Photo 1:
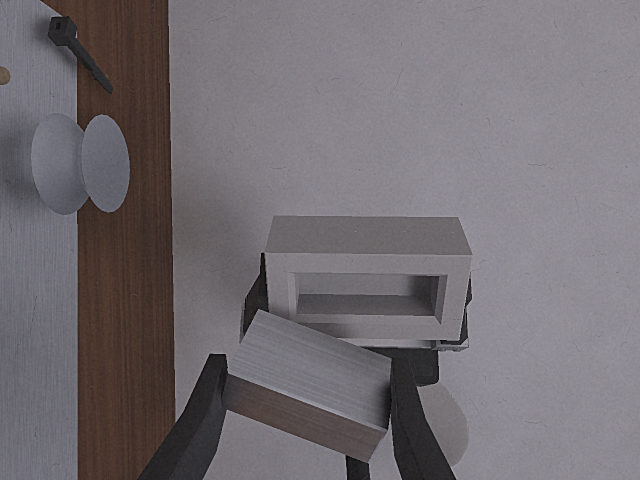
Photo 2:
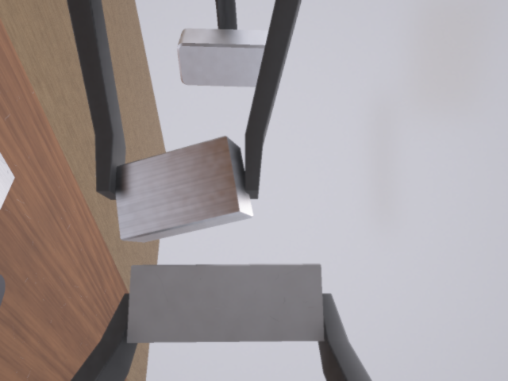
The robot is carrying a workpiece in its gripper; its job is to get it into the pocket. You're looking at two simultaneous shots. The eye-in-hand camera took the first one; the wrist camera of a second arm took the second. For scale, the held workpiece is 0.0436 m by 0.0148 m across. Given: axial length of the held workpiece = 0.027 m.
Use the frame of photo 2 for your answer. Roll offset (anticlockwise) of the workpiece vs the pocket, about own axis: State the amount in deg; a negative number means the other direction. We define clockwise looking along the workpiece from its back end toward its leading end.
-17

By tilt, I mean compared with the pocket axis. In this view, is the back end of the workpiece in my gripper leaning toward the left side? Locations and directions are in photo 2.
Yes

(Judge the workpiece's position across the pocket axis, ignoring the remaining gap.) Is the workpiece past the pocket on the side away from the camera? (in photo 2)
No

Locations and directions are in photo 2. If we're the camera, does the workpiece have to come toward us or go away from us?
away from us

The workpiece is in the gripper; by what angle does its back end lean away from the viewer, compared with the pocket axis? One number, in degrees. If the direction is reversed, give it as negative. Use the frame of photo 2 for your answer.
2

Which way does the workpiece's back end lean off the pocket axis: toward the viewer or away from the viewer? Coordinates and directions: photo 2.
away

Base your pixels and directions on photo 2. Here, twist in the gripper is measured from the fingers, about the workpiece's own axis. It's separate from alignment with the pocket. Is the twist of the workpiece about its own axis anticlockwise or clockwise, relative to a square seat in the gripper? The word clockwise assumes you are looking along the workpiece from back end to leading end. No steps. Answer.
clockwise
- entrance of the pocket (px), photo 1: [366, 299]
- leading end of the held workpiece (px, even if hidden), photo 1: [321, 350]
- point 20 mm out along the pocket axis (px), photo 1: [368, 342]
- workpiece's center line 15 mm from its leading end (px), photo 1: [309, 386]
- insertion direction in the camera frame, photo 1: [0.04, -0.51, 0.86]
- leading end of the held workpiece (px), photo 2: [187, 229]
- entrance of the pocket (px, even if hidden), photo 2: [228, 265]
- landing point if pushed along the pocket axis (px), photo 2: [187, 265]
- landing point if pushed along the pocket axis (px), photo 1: [322, 324]

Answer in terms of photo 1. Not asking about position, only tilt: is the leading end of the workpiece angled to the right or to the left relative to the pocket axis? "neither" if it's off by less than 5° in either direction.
right
